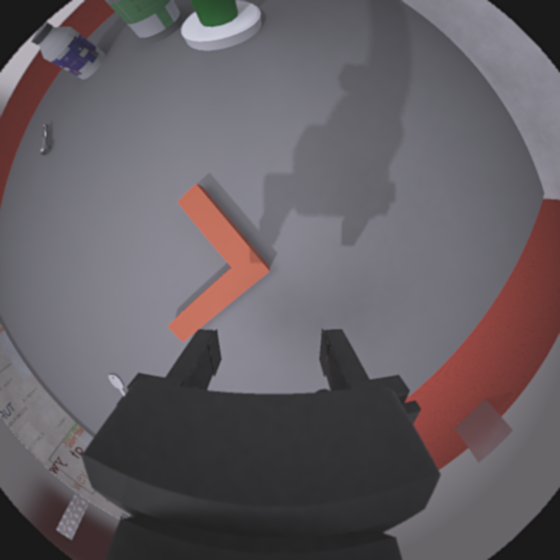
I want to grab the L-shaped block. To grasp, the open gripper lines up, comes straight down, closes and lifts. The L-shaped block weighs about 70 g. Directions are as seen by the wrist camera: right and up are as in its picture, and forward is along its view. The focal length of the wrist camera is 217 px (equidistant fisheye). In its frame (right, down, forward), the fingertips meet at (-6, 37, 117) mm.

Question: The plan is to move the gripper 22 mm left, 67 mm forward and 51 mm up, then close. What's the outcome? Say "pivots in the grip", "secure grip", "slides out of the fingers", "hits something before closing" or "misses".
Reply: secure grip

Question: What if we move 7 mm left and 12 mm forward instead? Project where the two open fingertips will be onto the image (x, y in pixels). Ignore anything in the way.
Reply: (213, 338) and (304, 339)

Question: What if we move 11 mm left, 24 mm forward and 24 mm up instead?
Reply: (212, 299) and (298, 299)

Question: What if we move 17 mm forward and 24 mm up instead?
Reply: (225, 299) and (316, 299)
